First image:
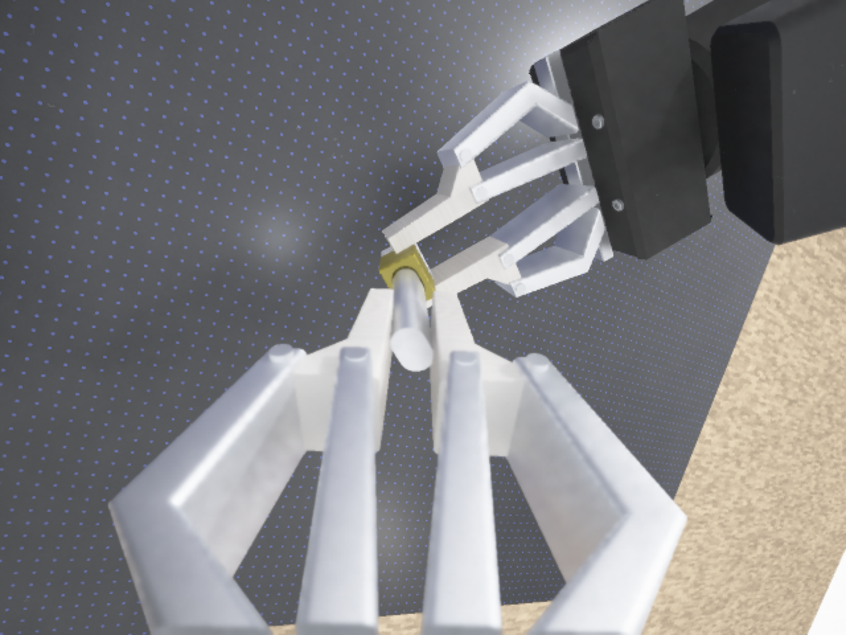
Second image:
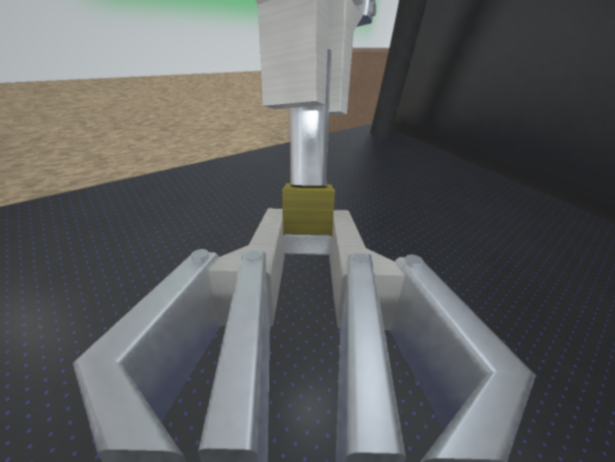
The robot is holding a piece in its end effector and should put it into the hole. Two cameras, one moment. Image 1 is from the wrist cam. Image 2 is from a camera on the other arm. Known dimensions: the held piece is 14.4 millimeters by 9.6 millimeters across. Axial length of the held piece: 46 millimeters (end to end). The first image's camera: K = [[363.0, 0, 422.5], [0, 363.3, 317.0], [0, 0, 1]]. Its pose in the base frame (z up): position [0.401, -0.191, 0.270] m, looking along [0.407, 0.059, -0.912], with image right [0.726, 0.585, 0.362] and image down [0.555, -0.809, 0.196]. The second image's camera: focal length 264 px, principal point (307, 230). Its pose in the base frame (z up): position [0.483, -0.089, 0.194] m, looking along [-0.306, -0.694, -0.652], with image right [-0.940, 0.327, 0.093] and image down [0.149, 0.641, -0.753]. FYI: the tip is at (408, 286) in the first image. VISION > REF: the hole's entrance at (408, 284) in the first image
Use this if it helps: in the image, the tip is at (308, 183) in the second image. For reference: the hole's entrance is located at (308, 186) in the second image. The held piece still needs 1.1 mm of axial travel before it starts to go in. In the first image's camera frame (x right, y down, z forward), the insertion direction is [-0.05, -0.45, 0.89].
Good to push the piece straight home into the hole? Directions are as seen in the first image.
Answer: Yes. It's lined up and straight, so guide it straight in.

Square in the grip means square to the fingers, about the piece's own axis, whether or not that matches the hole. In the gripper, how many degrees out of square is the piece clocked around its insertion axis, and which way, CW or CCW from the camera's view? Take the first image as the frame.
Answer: 30° CCW

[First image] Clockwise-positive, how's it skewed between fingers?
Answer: -30°
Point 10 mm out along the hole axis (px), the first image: (409, 294)
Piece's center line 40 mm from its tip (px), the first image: (411, 338)
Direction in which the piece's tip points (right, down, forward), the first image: [-0.06, -0.45, 0.89]
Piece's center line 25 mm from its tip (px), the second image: (309, 116)
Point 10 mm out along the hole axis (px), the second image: (309, 160)
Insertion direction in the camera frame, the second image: [-0.02, 0.95, 0.31]
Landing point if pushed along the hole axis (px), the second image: (308, 186)
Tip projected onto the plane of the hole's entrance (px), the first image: (408, 284)

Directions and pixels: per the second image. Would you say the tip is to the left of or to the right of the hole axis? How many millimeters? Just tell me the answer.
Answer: Left, 0.3 mm
